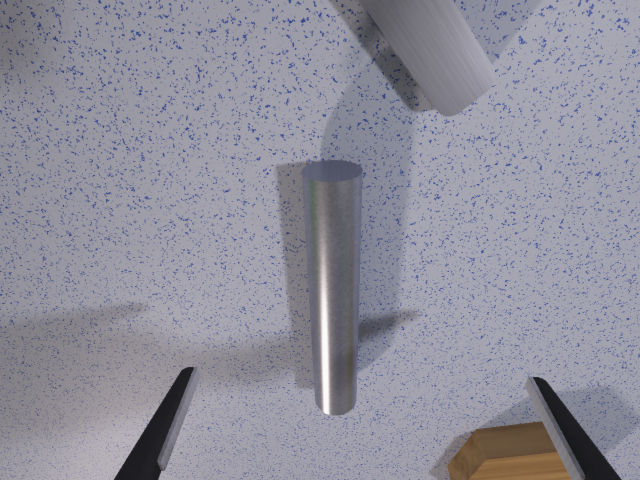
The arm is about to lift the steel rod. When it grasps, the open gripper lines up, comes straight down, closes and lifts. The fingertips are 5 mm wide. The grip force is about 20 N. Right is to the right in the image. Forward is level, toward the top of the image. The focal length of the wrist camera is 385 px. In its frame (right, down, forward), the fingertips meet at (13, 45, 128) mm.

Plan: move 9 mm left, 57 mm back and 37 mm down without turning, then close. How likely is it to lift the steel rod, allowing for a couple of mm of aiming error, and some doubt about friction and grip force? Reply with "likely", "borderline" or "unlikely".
borderline

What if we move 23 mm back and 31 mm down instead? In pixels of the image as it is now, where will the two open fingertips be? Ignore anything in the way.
(229, 351) and (480, 358)

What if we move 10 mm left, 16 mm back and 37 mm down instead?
(208, 328) and (455, 334)
